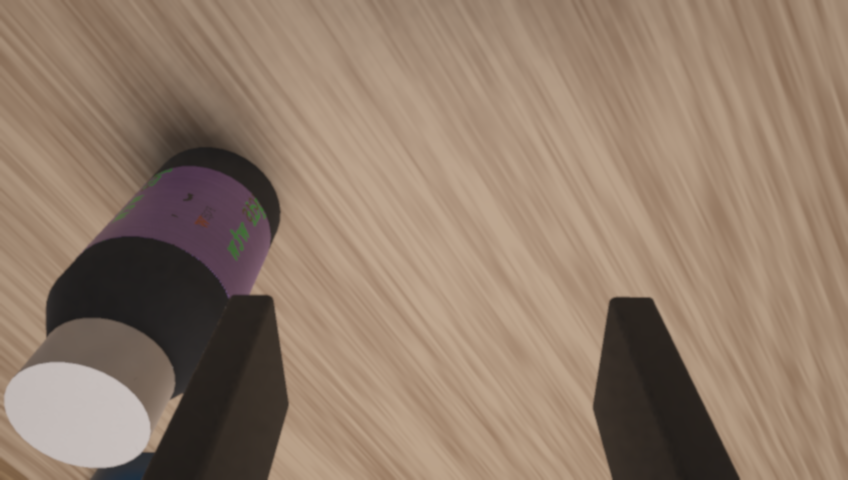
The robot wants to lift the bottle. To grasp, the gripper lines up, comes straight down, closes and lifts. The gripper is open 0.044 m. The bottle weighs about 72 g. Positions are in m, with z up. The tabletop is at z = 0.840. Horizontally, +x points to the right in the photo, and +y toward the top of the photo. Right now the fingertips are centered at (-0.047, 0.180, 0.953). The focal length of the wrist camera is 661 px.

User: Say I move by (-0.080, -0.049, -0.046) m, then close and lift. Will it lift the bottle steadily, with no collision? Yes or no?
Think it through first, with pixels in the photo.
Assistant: Open fingertips: (13, 382) and (195, 383)
Their height above the table: 0.067 m
Way in: a finger hits the bottle at (149, 432).
Answer: No

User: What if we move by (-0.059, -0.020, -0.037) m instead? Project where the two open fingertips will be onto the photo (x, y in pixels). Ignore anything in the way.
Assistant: (44, 307) and (257, 308)

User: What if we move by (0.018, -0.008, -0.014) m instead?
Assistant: (415, 335) and (684, 337)

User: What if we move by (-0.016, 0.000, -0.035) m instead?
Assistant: (237, 230) and (473, 231)

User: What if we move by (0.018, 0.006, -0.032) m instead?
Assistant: (417, 208) and (668, 209)
